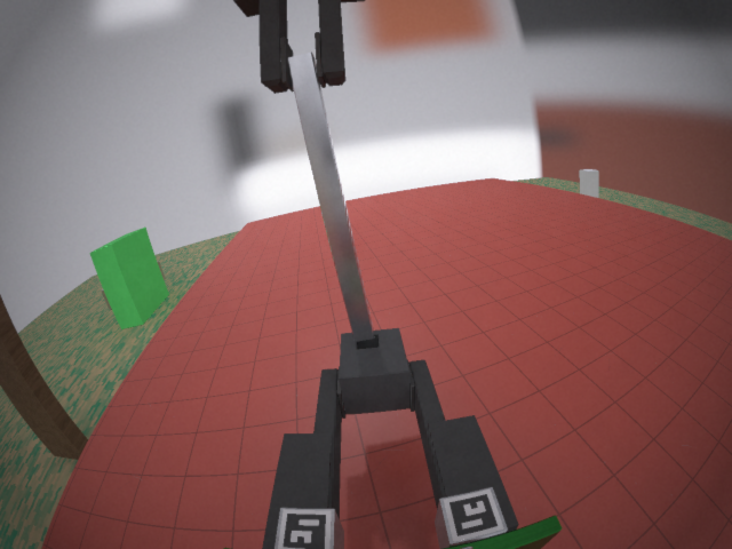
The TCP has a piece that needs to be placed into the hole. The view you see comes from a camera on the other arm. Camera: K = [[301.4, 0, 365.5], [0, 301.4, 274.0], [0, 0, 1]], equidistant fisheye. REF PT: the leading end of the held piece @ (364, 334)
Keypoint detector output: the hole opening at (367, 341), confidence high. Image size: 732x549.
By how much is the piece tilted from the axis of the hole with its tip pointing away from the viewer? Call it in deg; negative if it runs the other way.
1
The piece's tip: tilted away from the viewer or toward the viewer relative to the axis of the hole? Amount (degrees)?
Away, 1°
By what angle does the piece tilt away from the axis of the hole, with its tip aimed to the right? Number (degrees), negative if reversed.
6
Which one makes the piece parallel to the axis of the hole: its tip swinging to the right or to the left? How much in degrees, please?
Left, 6°
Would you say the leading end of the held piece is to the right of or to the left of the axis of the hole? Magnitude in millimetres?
Left, 1.5 mm
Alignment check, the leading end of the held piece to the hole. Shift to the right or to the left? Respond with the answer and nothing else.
Right
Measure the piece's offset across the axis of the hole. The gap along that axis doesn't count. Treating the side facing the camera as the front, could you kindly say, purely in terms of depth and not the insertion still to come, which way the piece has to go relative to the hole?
Toward the front
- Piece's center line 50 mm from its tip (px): (341, 240)
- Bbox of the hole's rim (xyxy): [356, 334, 379, 348]
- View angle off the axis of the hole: 55°
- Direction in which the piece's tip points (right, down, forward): [0.19, 0.89, 0.41]
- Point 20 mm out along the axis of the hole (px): (364, 306)
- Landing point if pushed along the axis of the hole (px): (364, 337)
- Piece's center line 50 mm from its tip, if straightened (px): (353, 237)
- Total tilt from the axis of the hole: 6°
